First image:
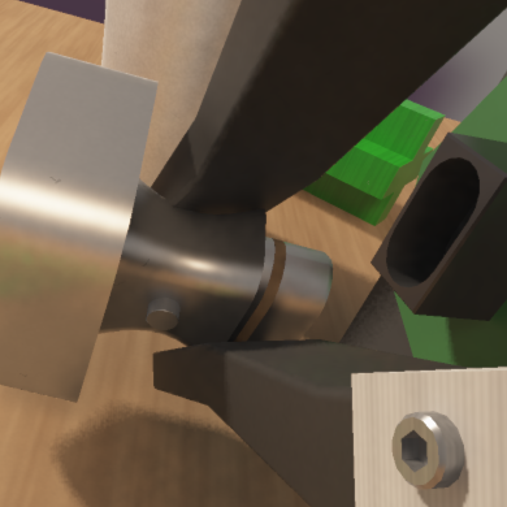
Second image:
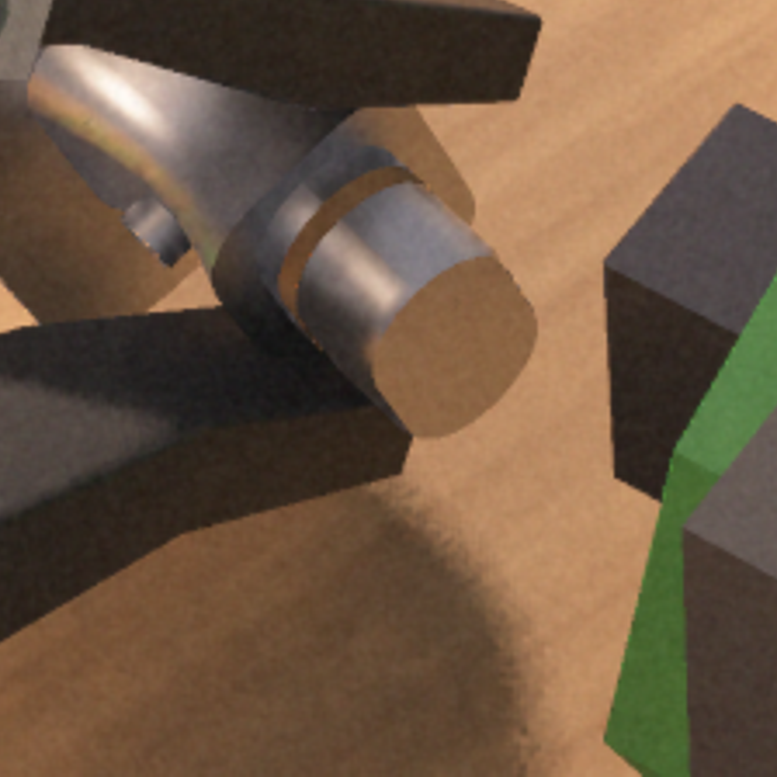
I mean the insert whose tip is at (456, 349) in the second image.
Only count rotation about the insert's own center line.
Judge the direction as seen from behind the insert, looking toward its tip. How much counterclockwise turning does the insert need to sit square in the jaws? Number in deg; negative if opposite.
-31
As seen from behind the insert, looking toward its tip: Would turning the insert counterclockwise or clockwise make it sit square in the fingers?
clockwise
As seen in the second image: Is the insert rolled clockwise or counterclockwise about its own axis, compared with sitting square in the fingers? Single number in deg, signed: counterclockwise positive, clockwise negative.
-31
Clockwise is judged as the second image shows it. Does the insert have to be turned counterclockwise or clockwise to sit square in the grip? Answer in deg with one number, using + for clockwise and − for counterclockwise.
-31
